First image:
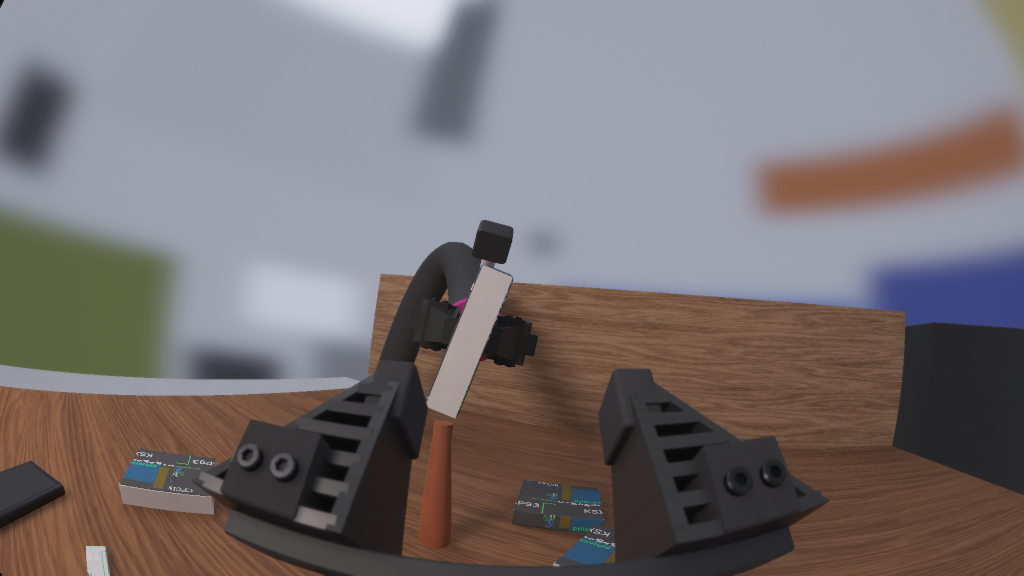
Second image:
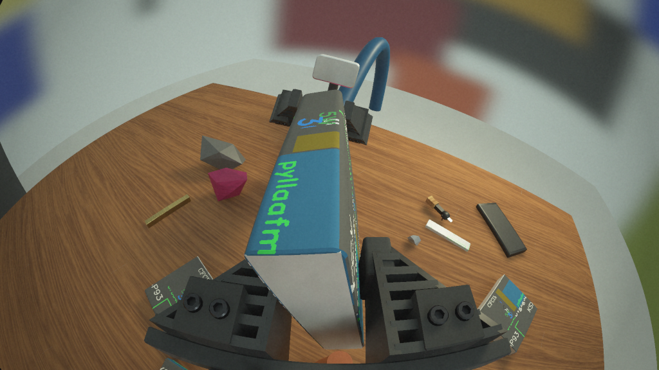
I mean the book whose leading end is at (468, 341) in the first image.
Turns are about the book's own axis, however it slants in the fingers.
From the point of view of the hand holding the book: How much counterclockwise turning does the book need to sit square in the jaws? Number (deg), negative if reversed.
-10
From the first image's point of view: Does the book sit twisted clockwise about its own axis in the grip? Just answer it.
yes
